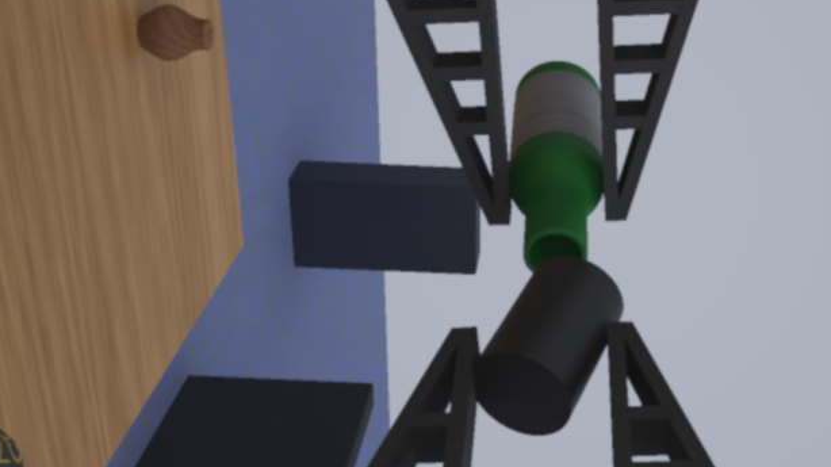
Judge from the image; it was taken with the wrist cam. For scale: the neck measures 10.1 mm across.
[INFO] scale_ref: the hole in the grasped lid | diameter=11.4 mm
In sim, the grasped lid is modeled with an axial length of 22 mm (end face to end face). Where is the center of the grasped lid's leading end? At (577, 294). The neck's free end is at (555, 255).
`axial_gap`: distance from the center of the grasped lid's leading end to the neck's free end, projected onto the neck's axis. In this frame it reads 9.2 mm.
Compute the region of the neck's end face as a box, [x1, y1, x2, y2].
[522, 229, 588, 281]
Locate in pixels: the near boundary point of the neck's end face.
(555, 229)
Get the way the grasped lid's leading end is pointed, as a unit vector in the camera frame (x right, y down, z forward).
[0.35, -0.53, 0.77]
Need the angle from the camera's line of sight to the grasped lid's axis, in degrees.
44°
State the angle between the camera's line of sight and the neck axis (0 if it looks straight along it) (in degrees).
37°
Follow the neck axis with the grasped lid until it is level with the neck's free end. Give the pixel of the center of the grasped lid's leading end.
(577, 257)
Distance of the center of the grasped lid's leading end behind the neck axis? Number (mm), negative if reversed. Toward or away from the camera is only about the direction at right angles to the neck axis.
0
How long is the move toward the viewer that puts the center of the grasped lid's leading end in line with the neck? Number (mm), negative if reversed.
0
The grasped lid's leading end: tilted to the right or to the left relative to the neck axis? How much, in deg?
right, 21°
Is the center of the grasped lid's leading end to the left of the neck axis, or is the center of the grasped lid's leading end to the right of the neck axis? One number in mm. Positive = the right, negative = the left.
3
